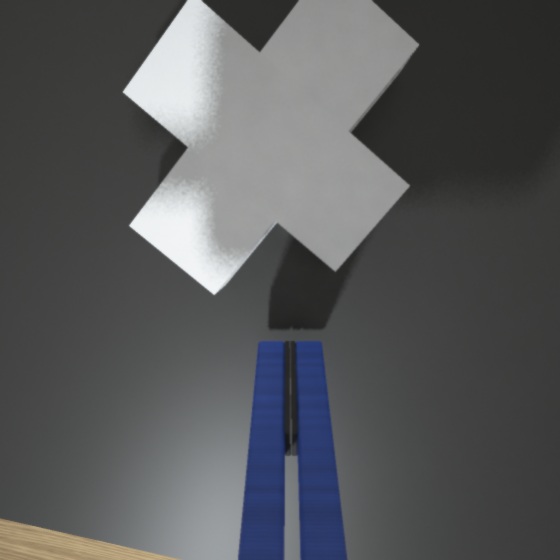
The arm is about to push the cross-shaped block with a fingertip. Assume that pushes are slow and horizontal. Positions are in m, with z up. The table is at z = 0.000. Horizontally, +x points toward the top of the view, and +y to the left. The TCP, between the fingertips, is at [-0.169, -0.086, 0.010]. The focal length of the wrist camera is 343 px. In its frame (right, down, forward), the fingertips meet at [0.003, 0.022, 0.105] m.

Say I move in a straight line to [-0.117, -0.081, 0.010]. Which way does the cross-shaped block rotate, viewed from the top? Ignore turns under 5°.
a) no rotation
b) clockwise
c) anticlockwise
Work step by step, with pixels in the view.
The push goes from [290, 352] to [272, 175].
In the view, it goes mostly up.
The center of mass is at [269, 147].
The push's line passes through the center of mass.
Pushing up, through the center of mass, slides it with almost no turn.
Answer: a
